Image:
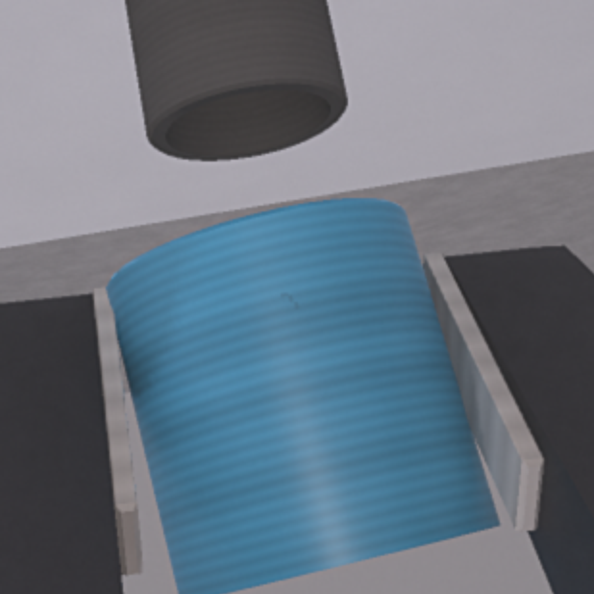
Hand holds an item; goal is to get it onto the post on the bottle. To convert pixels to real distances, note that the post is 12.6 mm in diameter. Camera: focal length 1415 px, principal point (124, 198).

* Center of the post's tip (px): (247, 124)
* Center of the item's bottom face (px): (254, 250)
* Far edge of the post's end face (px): (253, 158)
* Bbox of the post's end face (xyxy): [147, 81, 348, 162]
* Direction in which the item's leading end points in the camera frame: [-0.23, -0.93, 0.27]
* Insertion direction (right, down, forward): [-0.14, -0.94, 0.32]
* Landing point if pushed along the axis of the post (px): (227, 105)
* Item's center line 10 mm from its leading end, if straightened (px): (285, 422)
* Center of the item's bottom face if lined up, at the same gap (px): (273, 263)
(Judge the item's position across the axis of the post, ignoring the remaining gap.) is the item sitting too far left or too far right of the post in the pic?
too far left
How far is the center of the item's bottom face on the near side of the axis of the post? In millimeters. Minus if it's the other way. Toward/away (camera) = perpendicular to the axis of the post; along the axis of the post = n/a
3.7
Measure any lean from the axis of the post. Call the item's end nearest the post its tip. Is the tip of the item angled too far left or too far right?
Too far left
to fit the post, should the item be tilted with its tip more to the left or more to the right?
right
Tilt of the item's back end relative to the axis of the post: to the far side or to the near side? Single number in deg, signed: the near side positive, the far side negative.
-3.3
